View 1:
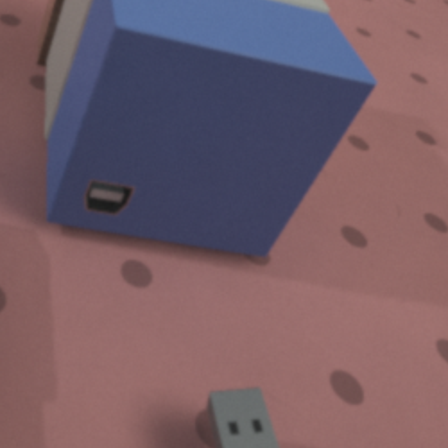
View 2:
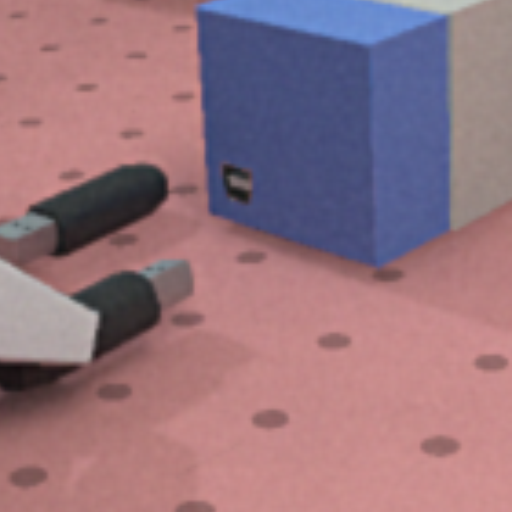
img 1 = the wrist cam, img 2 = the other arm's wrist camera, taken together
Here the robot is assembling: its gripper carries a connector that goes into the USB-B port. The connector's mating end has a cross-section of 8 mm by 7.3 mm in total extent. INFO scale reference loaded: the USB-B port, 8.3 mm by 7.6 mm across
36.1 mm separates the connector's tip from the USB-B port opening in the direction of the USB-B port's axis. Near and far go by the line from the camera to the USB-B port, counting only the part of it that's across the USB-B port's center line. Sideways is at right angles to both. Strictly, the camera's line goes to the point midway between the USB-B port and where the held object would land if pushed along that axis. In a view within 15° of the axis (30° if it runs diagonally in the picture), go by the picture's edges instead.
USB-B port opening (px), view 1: (107, 198)
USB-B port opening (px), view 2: (237, 184)
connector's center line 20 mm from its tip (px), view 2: (107, 314)
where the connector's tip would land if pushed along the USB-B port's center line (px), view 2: (303, 217)
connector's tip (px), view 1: (231, 401)
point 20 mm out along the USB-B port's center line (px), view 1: (115, 285)
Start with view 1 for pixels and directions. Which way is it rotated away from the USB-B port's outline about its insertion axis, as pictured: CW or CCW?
CCW
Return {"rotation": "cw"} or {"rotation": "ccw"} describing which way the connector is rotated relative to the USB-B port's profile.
{"rotation": "ccw"}
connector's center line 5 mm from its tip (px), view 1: (240, 434)
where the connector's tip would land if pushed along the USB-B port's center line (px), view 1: (191, 223)
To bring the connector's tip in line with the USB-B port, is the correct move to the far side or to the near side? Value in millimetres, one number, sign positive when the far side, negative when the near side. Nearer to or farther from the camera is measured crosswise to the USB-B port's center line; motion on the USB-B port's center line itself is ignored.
-10.8
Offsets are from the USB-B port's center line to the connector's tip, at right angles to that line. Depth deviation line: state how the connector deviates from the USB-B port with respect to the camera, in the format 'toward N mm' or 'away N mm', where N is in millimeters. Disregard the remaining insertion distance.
away 10.8 mm
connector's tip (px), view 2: (179, 276)
